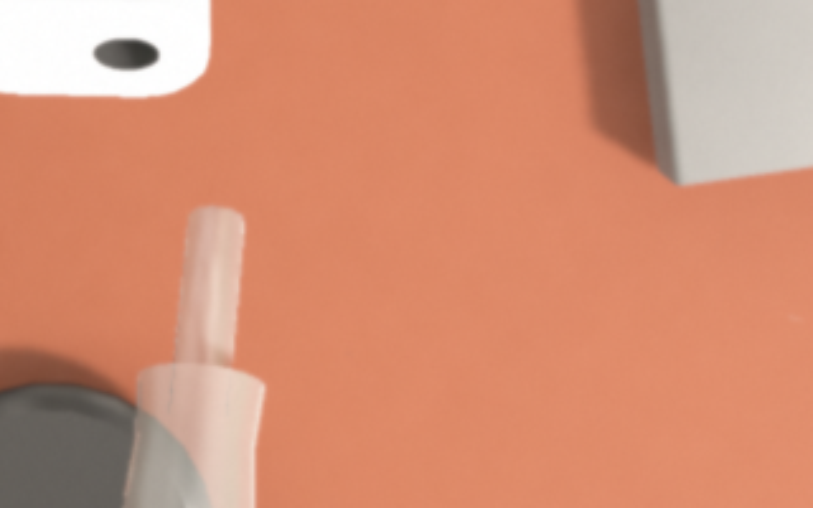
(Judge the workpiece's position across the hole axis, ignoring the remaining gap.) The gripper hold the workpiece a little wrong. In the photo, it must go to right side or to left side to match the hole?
Left side
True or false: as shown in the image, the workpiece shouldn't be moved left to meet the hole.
False
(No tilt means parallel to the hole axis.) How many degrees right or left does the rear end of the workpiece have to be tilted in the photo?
5° right.
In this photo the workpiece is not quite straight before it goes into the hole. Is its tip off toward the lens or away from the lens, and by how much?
Toward the lens, 3°
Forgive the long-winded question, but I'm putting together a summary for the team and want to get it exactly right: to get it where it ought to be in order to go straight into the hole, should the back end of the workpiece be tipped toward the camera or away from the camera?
Toward
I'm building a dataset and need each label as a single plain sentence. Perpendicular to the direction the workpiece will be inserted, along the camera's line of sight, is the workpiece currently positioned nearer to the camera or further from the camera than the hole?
It is positioned further from the camera.
